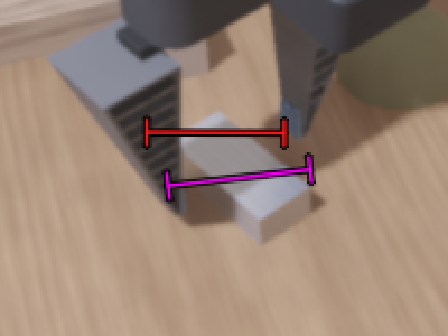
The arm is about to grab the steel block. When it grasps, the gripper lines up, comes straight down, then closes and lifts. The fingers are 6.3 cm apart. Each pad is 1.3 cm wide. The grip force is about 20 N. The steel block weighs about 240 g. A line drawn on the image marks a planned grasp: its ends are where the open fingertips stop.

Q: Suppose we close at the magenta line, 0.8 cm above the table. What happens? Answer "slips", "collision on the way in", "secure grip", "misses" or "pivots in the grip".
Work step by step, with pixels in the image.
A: Open fingertips: [168, 185] and [309, 169]
Way in: clear.
The fingers overlap it by 0.9 cm from their tips.
Width at the pads: 4.0 cm
Once gripped, the pads press on it about 10° from head-on.
Weight: about 240 g
Center of mass: [239, 176], 0.0 cm horizontally from the middle of where it's gripped
The pads can hold that.
Answer: secure grip
